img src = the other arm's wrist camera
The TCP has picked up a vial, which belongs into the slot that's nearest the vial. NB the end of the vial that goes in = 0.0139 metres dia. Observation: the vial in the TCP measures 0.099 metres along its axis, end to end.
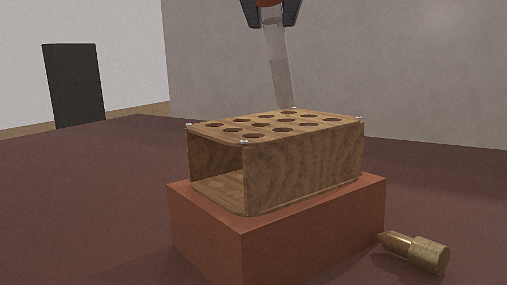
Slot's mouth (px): (286, 120)
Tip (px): (288, 115)
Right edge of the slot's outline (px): (295, 119)
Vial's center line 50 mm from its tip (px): (278, 54)
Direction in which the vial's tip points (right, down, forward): [0.19, 0.79, 0.58]
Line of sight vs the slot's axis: 79 deg
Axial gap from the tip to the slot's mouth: 2.8 mm
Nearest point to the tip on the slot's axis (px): (285, 116)
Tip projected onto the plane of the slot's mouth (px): (288, 119)
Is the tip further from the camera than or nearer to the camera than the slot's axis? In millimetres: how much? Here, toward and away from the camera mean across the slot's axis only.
Hard to tell from this view: probably between 0.0 mm and 18.0 mm further. I'd look again from closer, or from another side.
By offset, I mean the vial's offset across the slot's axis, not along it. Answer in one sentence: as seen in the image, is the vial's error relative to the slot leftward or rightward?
Its error is rightward.
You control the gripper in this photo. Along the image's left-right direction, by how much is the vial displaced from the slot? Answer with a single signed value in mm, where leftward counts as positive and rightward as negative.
-1.6 mm
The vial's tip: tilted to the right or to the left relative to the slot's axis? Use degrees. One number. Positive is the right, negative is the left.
7
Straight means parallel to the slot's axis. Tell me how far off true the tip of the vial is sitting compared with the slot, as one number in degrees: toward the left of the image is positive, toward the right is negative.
-7°
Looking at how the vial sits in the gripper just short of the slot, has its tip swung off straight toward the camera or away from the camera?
Its tip has swung 23° away from the camera.
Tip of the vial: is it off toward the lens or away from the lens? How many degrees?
Away from the lens, 23°
